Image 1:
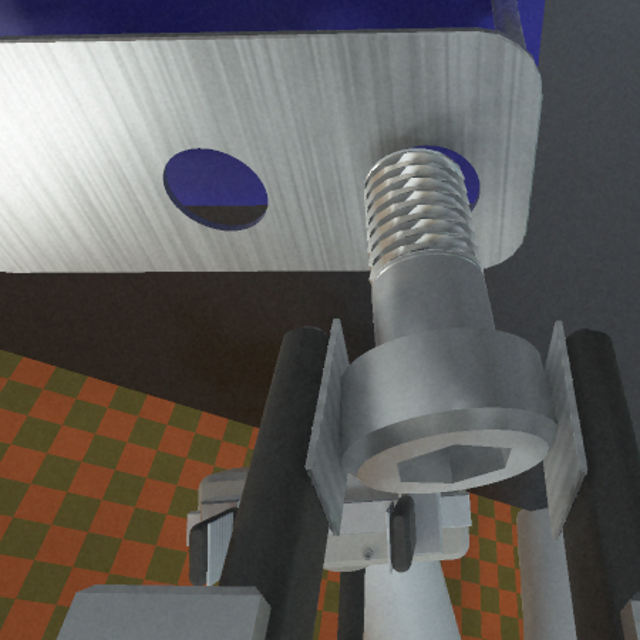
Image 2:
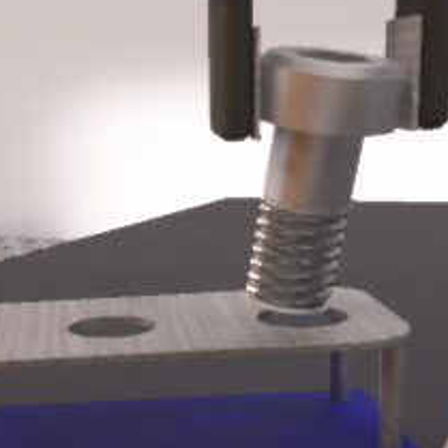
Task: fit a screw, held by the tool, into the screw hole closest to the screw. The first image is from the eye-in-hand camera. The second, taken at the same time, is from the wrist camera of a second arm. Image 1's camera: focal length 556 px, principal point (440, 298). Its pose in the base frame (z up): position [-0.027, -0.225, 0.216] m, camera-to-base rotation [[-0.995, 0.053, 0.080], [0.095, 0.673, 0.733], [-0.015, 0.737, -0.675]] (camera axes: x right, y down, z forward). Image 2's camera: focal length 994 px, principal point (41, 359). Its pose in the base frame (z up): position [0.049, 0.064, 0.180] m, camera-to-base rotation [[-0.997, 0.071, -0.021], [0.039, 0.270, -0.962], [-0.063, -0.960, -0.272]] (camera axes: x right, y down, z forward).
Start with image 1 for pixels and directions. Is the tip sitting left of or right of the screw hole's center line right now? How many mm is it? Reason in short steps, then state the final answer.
Tip at (413, 184), screw hole at (429, 190)
Gap along the axis ≈ 3.0 mm
Pushed straight in, it lands at (414, 175)
Its miss has a component of 15.8 px left
Scale that way ≈ 4.98 px/mm
Offset = 15.8 / 4.98 = 3.2 mm
Answer: Left, 3.2 mm
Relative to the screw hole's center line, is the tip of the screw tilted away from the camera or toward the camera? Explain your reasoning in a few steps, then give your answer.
If it were straight, the screw would be seen about 36° from end-on
It's seen about 45° from end-on
Its tail end leans 45 - 36 = 9° away from the camera, so its tip points toward the camera
Answer: Toward
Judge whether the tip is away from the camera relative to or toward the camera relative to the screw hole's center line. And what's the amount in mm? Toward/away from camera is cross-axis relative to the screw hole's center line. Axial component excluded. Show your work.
Image 1: tip at (413, 184), screw hole at (429, 190)
Image 2: tip at (286, 301), screw hole at (301, 316)
Let g be the gap along the axis, d the offset away from image 1's camera, and s the offset to the right in image 1
s ≈ -3.2 mm
In image 1 it looks -0.9 mm out along the axis: 0.6 g + 0.8 d + 0.02 s = -0.9
In image 2 it looks 3.6 mm out along the axis: 0.97 g - 0.24 d + 0.03 s = 3.6
Solving: g = 3.0 mm, d = -3.3 mm
Answer: Toward, 3.3 mm
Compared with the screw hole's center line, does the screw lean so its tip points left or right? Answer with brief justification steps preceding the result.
Tip at (413, 184)
50 mm back along its center line: (448, 429)
If it were straight, that would be at (395, 407)
The difference has a component of 55.4 px right
At about 7.13 px/mm, that's 55.4 / 7.13 = 7.8 mm
Its tail end leans asin(7.8 / 50) = 9° that way, so its tip points left
Answer: Left
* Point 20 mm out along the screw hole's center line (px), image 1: (425, 257)
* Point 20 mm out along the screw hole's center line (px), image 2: (302, 230)
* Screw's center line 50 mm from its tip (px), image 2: (328, 82)
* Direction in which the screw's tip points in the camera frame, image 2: [-0.07, 0.90, 0.42]
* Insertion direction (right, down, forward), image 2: [0.06, 0.96, 0.27]
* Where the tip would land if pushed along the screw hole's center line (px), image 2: (286, 313)
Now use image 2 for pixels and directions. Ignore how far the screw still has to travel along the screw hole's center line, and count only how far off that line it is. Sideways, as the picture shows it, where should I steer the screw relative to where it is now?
Further right
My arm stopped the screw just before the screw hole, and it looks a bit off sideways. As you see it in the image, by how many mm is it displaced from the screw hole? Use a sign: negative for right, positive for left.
+3.5 mm
